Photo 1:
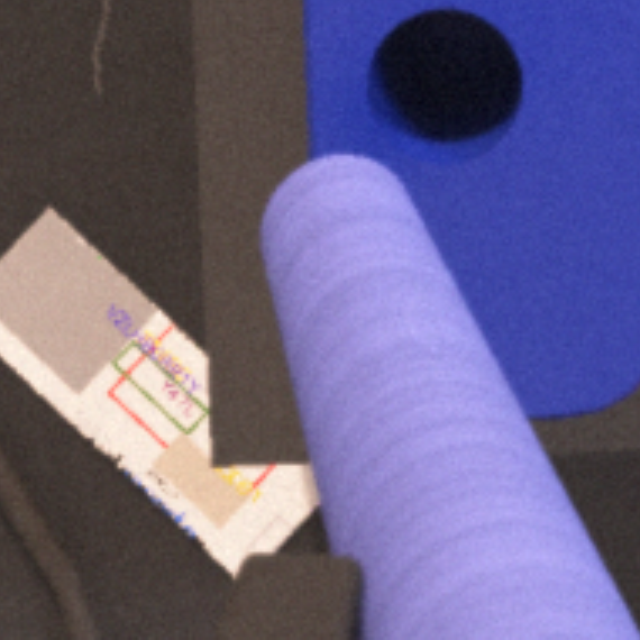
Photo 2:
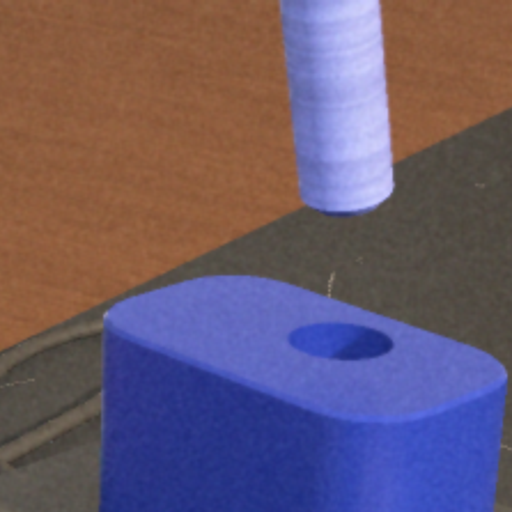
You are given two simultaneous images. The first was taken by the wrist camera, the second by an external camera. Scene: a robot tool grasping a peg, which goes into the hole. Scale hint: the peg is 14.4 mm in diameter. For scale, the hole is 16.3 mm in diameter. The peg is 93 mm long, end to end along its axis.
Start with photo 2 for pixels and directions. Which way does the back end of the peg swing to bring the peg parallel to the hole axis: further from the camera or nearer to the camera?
Further

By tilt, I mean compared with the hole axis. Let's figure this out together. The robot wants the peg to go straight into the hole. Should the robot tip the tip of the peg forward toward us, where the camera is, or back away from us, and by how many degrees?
Forward toward us, 10 degrees.
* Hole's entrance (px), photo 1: (444,86)
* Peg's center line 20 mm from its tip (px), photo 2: (336,80)
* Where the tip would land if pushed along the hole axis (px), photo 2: (339,313)
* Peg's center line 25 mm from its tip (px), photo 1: (371,319)
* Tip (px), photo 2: (347,201)
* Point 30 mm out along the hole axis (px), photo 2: (354,148)
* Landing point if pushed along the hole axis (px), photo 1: (357,169)
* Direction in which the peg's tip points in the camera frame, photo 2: [0.11, 0.81, 0.57]

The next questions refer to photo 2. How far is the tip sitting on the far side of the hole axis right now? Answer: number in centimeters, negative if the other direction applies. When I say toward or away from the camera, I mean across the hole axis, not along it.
1.3

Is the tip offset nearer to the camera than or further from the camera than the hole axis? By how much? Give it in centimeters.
1.3 cm further
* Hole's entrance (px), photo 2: (340,341)
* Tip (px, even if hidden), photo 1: (336,226)

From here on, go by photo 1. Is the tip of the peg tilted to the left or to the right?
The tip is tilted to the left.

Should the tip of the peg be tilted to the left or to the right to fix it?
The tip should be tilted to the right.

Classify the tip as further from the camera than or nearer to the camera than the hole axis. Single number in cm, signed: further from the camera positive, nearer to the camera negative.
1.1

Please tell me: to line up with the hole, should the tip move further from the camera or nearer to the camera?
Nearer
